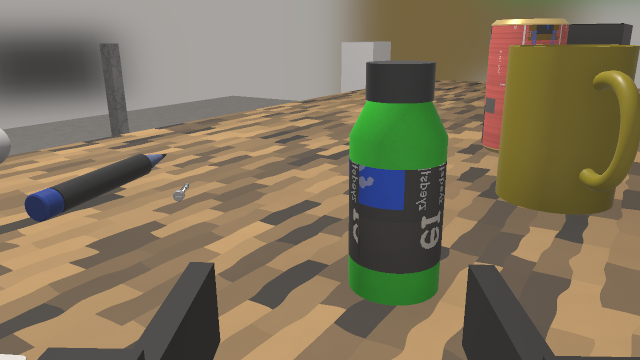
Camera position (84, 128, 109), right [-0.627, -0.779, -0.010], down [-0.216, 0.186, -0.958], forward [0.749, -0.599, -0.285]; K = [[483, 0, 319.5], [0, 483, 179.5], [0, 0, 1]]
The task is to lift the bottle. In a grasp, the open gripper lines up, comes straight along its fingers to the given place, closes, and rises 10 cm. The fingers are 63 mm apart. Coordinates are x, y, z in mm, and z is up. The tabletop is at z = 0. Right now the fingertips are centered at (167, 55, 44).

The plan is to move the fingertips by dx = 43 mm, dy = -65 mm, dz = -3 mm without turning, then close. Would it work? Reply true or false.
false

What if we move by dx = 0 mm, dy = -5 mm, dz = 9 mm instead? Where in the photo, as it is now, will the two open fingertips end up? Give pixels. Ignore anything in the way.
(232, 265) and (477, 267)

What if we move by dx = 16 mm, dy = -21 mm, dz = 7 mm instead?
(253, 236) and (461, 237)

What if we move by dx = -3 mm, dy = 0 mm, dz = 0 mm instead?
(224, 305) and (475, 309)

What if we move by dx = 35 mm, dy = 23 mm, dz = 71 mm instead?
(43, 15) and (302, 12)

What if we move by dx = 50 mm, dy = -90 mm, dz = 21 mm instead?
(348, 142) and (495, 141)
